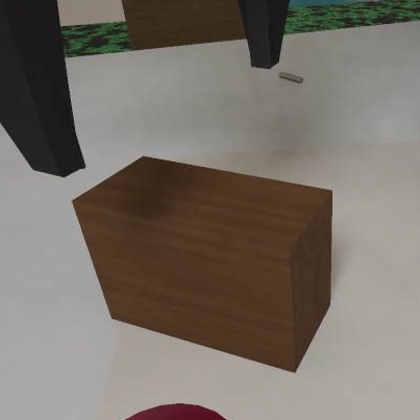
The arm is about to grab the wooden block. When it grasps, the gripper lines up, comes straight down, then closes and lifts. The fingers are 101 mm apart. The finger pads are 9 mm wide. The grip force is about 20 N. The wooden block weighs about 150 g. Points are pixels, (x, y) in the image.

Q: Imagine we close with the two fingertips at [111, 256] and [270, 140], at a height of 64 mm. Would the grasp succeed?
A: No
